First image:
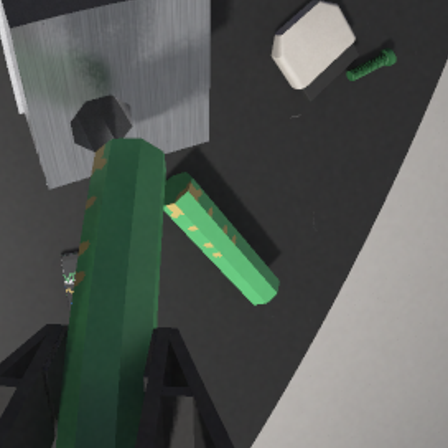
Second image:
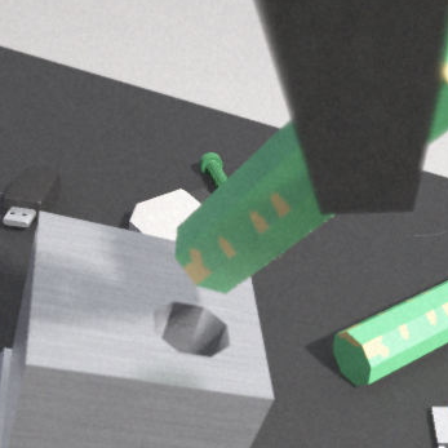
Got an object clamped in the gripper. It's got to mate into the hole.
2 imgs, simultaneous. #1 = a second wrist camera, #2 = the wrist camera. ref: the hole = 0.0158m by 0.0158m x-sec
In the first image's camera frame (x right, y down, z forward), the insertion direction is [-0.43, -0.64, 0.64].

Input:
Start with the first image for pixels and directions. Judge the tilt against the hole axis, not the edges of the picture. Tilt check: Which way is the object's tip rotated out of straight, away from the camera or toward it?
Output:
The tip is rotated 4° toward the camera.
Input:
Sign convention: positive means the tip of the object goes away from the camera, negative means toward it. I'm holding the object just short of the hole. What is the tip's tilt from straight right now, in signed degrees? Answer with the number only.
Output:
-4
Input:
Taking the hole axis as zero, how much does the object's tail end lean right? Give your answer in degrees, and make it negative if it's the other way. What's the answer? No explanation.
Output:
-27
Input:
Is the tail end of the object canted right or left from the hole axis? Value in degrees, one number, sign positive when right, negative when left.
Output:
-27
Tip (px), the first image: (130, 161)
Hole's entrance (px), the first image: (102, 124)
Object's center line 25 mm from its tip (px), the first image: (119, 259)
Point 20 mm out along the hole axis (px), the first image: (127, 171)
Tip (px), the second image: (212, 253)
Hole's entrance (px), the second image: (192, 328)
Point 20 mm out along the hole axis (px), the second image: (220, 252)
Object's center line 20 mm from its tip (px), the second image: (266, 208)
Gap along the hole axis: 18.2 mm
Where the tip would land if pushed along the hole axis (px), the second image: (186, 322)
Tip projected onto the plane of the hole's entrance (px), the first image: (107, 119)
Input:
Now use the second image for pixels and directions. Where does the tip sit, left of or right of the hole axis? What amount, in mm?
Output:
1.4 mm left
